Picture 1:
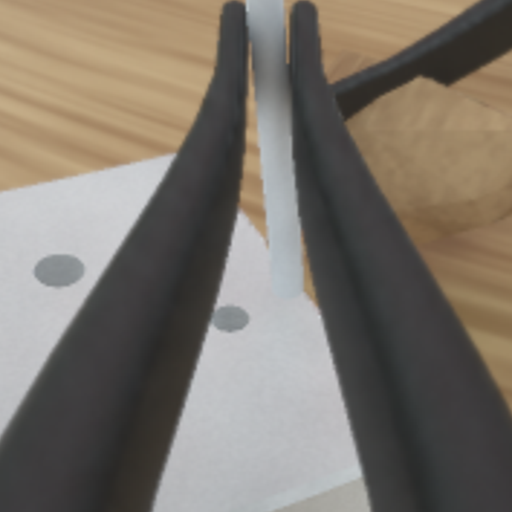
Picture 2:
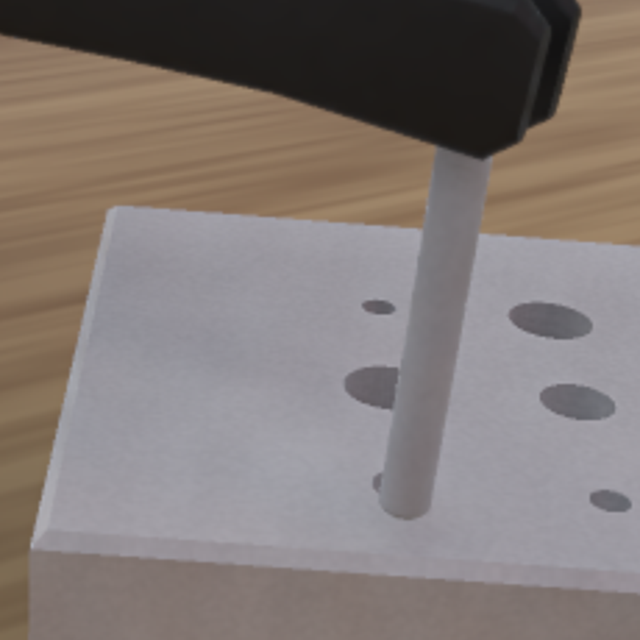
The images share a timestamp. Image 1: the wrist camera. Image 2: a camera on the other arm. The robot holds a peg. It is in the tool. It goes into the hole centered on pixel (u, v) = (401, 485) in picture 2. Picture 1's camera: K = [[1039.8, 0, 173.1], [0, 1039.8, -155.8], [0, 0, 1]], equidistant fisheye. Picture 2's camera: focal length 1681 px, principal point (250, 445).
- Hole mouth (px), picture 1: (229, 318)
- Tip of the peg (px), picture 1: (288, 292)
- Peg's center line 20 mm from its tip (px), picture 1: (279, 170)
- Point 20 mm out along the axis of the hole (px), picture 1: (232, 198)
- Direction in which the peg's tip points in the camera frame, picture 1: [0.12, 0.94, 0.31]
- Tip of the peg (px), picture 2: (403, 511)
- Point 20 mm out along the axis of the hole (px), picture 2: (433, 264)
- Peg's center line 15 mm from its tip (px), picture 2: (433, 333)
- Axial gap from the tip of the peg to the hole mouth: 2.3 mm
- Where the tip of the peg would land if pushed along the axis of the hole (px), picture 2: (399, 536)
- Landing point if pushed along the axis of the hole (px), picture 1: (287, 304)

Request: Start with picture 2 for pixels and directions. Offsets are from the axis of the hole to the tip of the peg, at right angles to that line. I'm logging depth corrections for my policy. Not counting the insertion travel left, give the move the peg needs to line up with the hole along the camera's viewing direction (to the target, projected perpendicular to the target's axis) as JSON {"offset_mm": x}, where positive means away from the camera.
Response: {"offset_mm": 7.9}

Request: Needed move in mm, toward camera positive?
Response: -7.9 mm

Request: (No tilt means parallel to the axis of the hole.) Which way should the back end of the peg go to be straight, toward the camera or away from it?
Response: Toward the camera, by 6°.
